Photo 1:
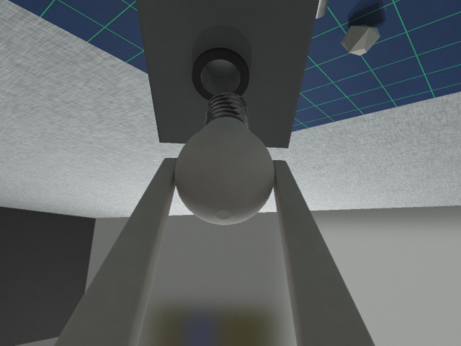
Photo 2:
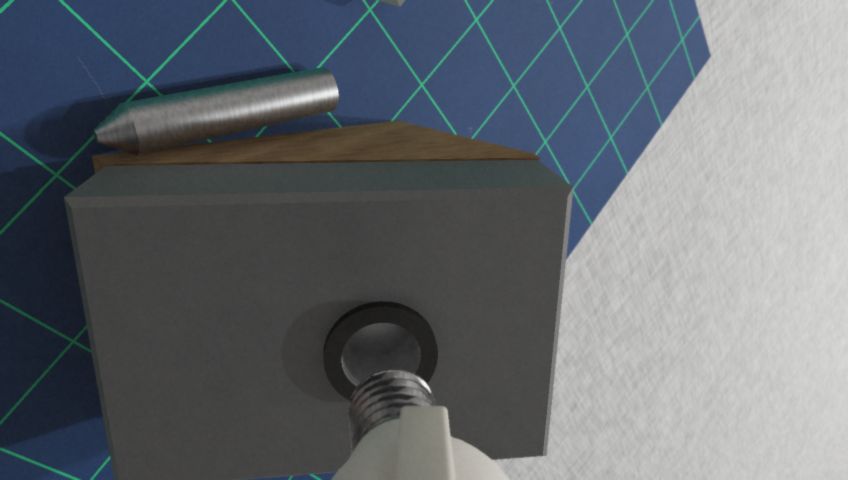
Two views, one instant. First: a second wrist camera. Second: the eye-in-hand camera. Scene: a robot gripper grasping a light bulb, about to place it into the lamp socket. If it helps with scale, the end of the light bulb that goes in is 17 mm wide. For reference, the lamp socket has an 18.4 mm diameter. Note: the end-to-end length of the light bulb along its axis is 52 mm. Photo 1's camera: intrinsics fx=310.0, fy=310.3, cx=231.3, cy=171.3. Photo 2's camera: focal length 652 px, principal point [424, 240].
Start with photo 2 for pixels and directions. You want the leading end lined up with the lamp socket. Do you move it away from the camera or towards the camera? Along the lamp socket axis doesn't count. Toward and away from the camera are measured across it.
Away
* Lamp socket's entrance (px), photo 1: [220, 78]
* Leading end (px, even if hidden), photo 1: [227, 108]
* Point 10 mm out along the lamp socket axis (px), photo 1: [219, 89]
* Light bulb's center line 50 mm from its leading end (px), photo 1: [223, 208]
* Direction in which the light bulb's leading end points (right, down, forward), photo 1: [0.01, -0.72, 0.69]
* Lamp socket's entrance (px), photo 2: [381, 358]
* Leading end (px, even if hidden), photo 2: [390, 404]
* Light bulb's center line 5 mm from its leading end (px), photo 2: [393, 419]
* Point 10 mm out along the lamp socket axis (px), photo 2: [384, 382]
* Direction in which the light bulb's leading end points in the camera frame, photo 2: [-0.16, -0.32, 0.93]
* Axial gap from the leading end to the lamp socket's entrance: 24.7 mm
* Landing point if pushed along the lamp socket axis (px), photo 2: [381, 342]
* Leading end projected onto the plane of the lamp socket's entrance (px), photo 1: [229, 78]
